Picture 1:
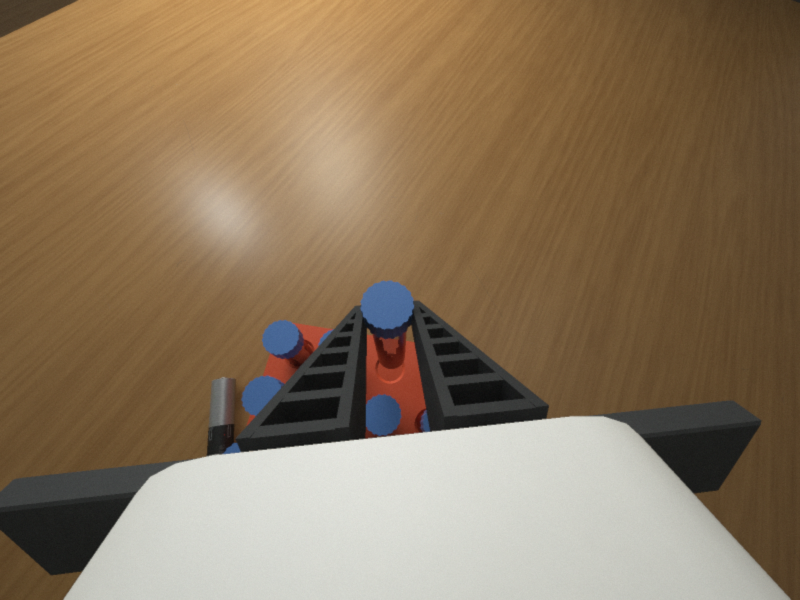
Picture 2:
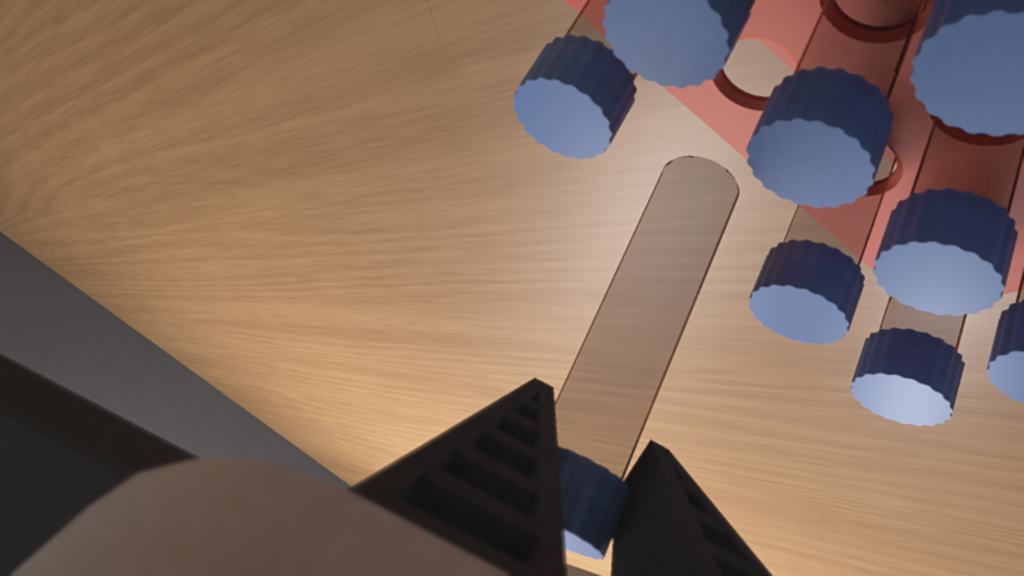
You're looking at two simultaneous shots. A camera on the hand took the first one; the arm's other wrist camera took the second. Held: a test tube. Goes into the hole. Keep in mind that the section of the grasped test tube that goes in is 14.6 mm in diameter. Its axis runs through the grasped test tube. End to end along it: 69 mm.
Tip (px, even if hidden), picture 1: [391, 356]
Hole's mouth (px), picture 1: [390, 368]
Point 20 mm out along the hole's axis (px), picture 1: [390, 361]
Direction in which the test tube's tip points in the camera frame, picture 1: [-0.02, 0.44, 0.90]
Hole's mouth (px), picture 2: [755, 75]
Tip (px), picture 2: [702, 179]
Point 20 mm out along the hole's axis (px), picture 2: [721, 147]
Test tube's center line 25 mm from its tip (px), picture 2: [653, 291]
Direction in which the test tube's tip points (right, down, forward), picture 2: [0.43, -0.82, 0.38]
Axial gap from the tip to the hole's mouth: 27 mm
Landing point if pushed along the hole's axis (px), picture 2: [750, 80]
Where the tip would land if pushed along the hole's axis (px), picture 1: [390, 365]

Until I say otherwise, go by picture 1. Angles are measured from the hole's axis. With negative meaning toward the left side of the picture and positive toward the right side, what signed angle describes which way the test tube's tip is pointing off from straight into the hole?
+3°

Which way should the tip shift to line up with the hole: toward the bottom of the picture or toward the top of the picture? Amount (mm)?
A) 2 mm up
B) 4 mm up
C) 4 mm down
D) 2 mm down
D

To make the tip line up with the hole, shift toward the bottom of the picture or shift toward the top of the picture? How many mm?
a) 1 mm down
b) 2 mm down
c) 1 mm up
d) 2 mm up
b

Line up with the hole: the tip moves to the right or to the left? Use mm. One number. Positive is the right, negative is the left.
0

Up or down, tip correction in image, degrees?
Up 3°

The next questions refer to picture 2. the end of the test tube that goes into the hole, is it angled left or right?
left

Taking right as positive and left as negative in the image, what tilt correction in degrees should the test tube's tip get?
2°
